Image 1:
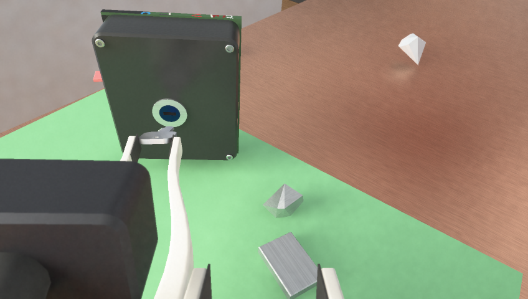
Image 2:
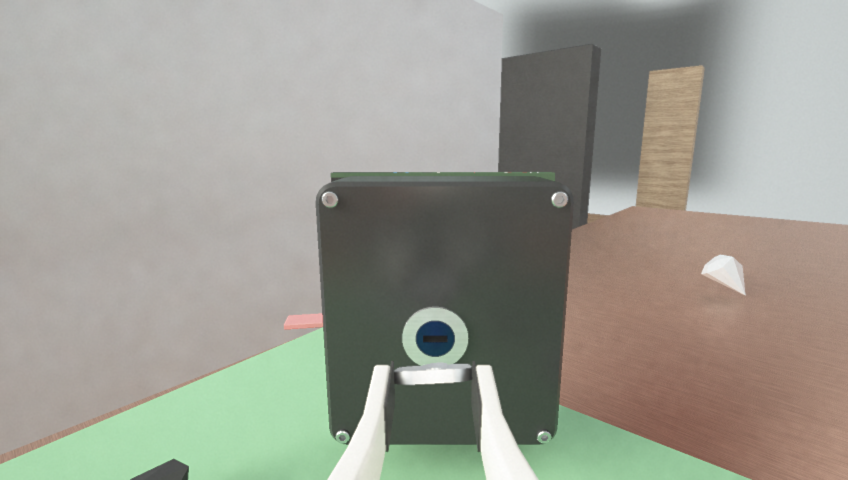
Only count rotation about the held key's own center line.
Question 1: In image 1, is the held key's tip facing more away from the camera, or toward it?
Away
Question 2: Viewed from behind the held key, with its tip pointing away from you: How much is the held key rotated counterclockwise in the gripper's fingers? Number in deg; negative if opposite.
3
